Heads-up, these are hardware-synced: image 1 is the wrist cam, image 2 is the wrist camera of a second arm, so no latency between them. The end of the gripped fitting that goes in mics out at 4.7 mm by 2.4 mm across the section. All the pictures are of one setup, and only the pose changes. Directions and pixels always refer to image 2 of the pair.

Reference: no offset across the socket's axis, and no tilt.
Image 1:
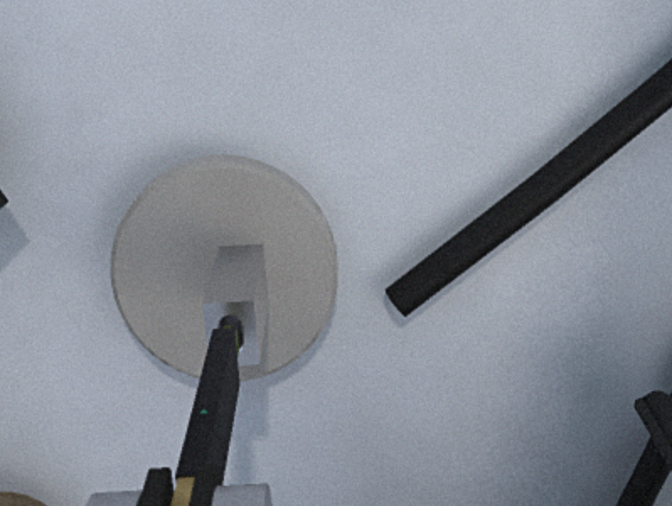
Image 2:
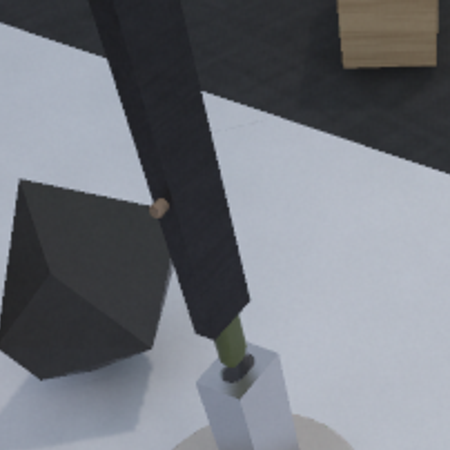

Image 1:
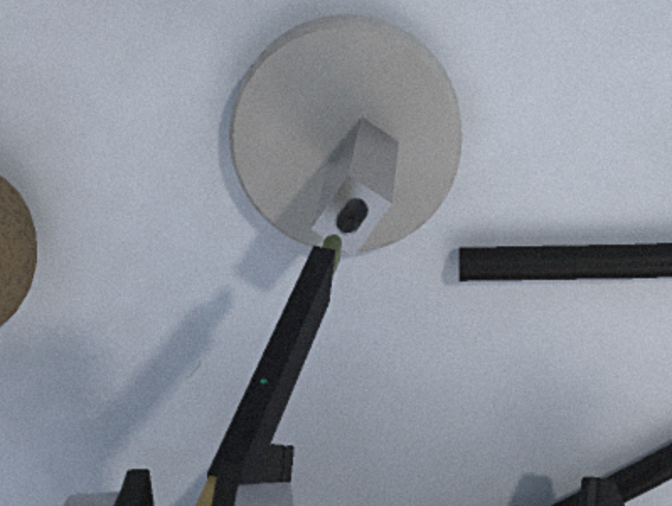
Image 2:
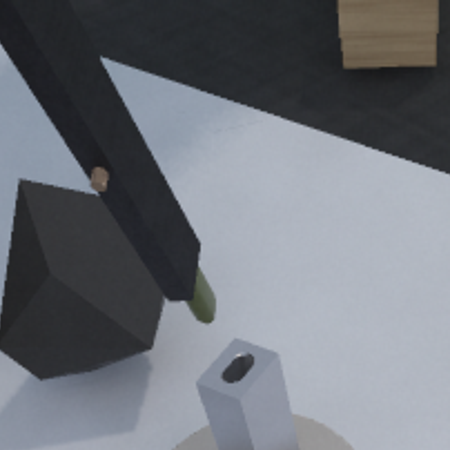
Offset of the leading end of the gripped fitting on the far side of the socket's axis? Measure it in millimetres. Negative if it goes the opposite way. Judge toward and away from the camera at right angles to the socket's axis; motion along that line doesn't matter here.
-0.1

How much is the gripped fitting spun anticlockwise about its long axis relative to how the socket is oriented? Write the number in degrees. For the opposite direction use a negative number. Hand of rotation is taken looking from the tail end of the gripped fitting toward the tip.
26

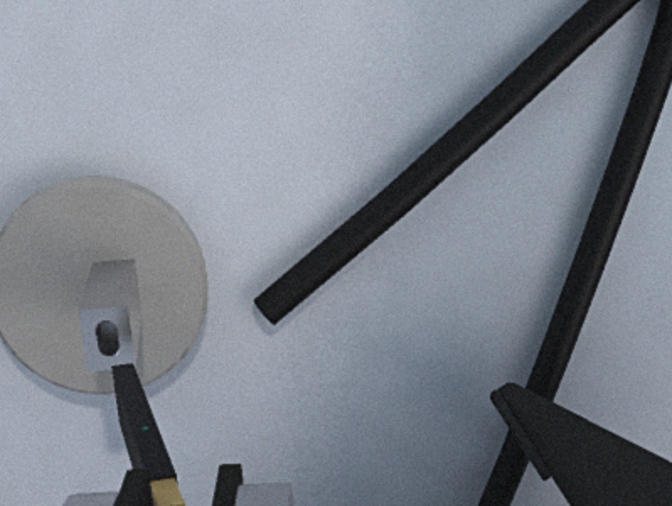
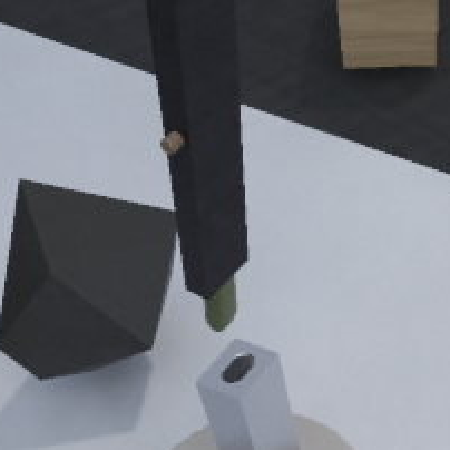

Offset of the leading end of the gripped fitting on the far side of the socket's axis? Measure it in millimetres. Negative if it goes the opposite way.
-3.4

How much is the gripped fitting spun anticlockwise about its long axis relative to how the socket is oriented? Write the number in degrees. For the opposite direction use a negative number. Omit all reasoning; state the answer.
0
